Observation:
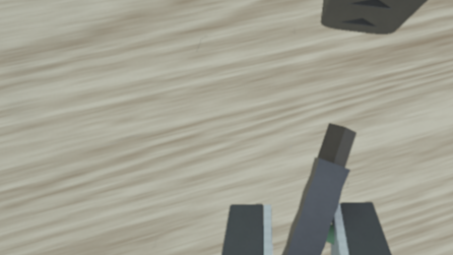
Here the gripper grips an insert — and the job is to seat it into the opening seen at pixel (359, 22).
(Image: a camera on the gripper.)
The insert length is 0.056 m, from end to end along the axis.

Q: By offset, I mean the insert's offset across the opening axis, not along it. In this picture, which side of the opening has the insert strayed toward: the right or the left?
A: It has strayed toward the left.
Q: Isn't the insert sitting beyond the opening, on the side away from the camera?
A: Yes
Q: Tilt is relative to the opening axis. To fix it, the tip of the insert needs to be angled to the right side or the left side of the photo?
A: It needs to be angled to the left side.
